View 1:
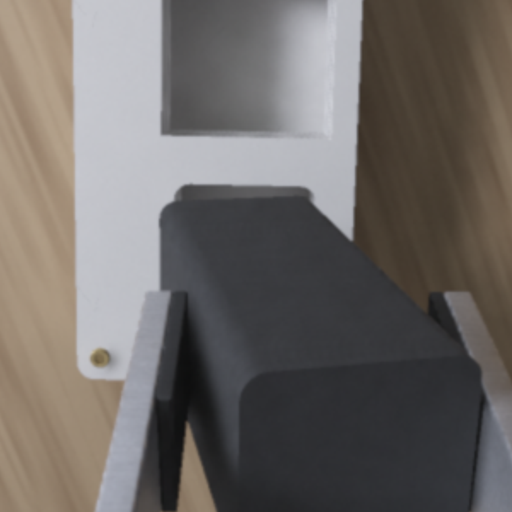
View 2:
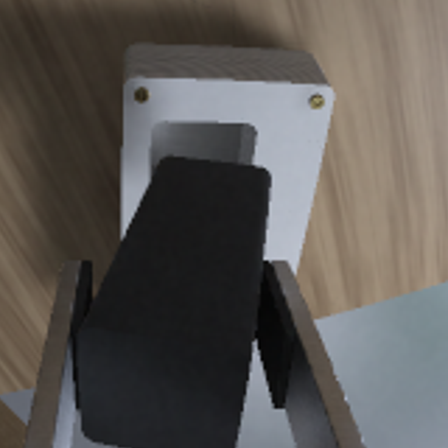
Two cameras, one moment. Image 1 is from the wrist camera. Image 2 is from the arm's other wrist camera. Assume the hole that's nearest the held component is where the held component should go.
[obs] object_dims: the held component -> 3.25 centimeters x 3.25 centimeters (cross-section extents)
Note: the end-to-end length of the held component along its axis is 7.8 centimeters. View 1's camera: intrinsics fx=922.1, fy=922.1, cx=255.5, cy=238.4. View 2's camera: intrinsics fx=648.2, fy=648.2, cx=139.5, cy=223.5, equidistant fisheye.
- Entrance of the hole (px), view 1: (243, 255)
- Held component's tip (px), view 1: (237, 273)
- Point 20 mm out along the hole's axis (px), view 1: (242, 273)
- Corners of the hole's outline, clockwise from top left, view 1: (173, 183), (316, 186), (311, 325), (172, 322)
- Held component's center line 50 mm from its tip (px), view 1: (302, 380)
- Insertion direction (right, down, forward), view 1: [0.00, -0.18, 0.98]
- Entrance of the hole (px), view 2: (201, 167)
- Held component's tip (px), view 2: (211, 211)
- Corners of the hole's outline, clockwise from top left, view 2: (151, 120), (258, 123), (246, 209), (148, 207)
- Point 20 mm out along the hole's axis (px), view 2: (206, 204)
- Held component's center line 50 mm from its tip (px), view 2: (183, 316)
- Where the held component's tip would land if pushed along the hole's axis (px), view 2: (204, 168)
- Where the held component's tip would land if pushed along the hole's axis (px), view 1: (238, 252)

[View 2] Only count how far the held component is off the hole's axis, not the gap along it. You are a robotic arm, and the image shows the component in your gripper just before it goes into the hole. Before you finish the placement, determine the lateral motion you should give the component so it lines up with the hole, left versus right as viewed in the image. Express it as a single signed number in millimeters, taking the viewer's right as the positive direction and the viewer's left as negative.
-1 mm

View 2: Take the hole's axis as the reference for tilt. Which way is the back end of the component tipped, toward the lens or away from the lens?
Toward the lens

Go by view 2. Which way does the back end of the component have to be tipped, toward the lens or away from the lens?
Away from the lens

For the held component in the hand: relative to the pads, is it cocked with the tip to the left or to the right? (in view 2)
Right

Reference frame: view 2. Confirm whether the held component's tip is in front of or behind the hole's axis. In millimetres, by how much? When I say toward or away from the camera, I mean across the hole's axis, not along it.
Behind, 1 mm

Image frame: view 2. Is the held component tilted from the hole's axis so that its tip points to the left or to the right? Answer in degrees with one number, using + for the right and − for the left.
+11

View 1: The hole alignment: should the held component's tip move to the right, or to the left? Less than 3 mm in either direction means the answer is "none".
none

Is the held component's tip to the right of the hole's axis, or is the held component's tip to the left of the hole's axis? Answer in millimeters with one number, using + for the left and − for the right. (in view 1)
+1
